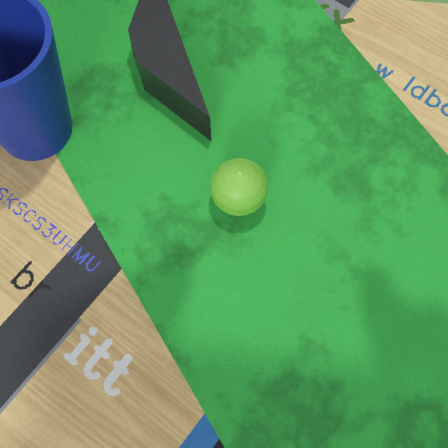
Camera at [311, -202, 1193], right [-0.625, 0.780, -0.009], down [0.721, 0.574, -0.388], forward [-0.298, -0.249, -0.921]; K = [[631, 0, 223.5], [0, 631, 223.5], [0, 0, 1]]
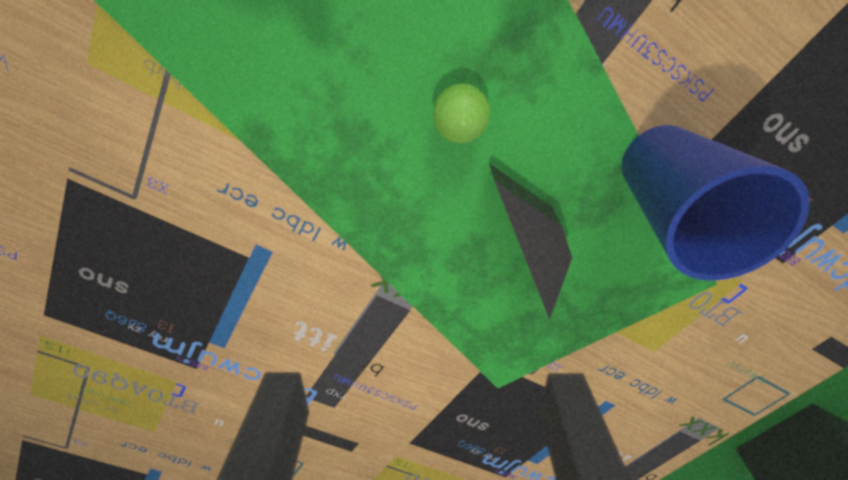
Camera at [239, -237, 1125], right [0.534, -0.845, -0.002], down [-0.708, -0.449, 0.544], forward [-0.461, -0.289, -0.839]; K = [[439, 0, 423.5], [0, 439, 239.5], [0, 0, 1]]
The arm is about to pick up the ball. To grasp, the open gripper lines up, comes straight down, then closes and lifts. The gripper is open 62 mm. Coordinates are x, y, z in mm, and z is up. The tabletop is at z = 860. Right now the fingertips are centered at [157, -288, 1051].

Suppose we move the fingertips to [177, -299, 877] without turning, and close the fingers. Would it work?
Yes.
